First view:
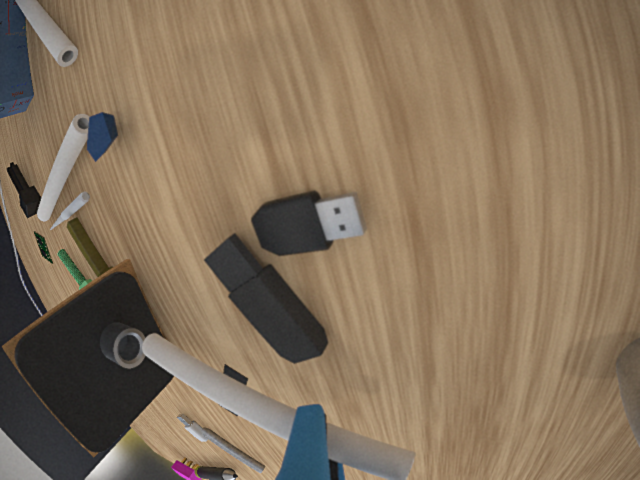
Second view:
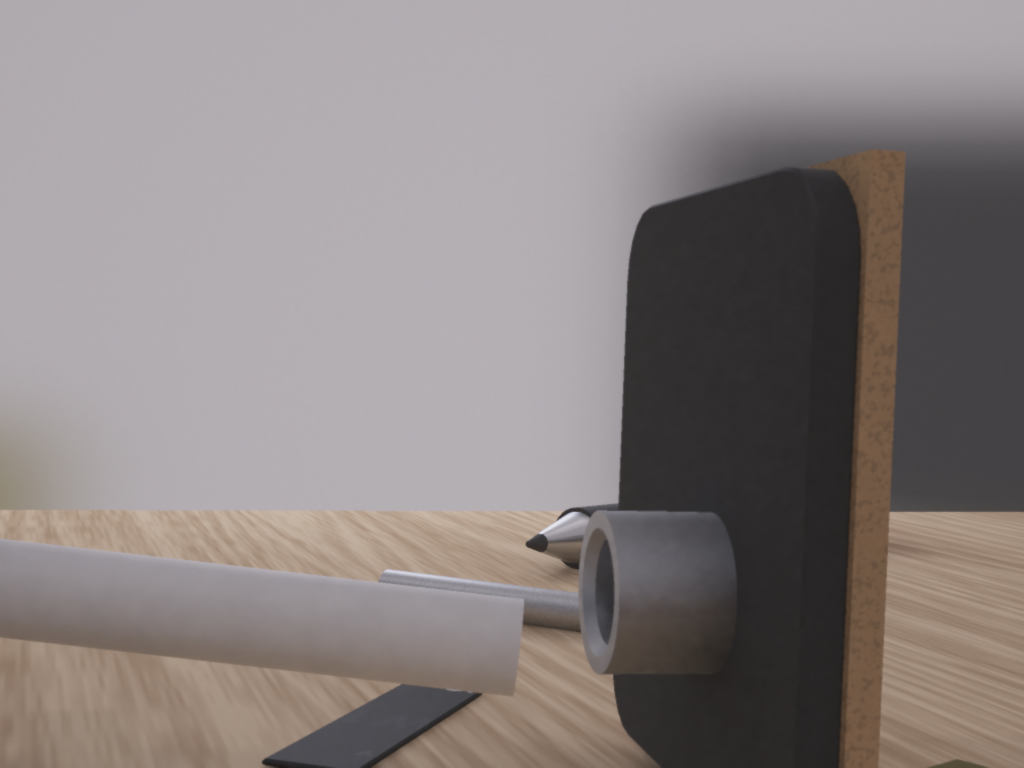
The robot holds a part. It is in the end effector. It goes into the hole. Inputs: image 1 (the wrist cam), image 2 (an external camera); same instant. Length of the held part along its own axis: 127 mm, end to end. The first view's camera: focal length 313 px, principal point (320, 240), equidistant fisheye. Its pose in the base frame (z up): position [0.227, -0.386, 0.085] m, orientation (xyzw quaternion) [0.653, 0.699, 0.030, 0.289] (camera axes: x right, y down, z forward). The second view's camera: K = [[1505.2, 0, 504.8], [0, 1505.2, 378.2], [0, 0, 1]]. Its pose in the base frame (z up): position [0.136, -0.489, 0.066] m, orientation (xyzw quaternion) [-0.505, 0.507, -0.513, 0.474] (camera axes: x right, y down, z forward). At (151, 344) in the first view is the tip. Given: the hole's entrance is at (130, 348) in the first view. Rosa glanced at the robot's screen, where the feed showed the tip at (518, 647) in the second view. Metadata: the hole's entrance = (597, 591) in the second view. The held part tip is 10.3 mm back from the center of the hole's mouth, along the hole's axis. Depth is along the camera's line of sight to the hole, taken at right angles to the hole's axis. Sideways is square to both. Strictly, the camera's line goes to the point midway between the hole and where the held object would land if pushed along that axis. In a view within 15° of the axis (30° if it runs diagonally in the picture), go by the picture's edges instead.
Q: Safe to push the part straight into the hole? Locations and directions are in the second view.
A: No. Tilt the part's rear end 6° down in the image and 10° closer to the camera, pivoting on its tip. Move the part 7 mm up in the image and 2 mm closer to the camera. Then guide it straight in.
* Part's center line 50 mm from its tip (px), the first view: (227, 392)
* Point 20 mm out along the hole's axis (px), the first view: (153, 358)
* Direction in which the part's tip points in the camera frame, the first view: [-0.90, -0.21, 0.38]
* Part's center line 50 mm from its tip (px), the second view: (136, 603)
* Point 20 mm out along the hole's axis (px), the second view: (447, 590)
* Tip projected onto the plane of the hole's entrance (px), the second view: (595, 647)
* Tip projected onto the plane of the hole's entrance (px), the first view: (140, 340)

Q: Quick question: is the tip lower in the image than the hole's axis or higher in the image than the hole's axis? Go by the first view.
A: Higher
